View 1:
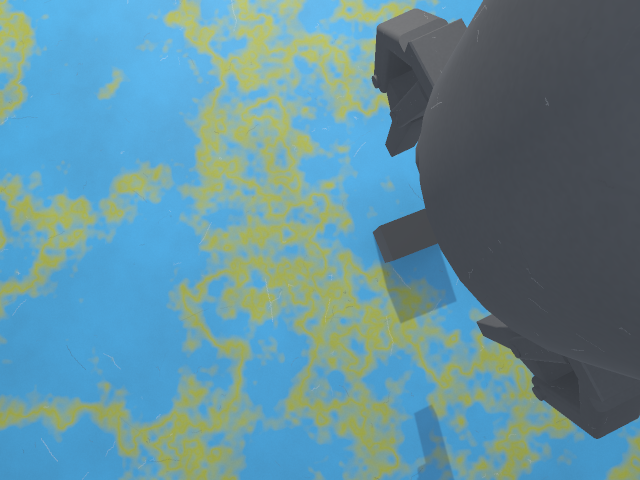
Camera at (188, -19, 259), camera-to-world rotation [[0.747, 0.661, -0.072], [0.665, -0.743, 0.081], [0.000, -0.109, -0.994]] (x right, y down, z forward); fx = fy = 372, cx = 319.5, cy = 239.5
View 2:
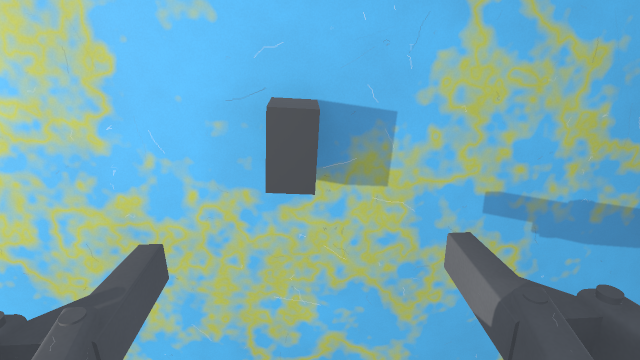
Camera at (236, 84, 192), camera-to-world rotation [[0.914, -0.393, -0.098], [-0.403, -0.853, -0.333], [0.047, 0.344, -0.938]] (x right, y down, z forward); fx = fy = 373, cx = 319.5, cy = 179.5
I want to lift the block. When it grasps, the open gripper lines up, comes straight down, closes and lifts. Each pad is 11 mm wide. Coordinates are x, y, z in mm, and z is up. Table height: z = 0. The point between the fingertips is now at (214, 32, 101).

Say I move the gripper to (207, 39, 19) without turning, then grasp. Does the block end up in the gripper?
Yes

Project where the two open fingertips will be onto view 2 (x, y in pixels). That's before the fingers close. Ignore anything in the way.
(204, 161) and (366, 156)

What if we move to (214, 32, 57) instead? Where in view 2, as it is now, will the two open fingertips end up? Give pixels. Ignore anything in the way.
(205, 198) and (404, 192)

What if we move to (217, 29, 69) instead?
(208, 216) and (423, 209)

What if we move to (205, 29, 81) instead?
(168, 246) and (401, 237)

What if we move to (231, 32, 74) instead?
(236, 199) and (461, 191)

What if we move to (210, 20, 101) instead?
(176, 300) and (444, 289)
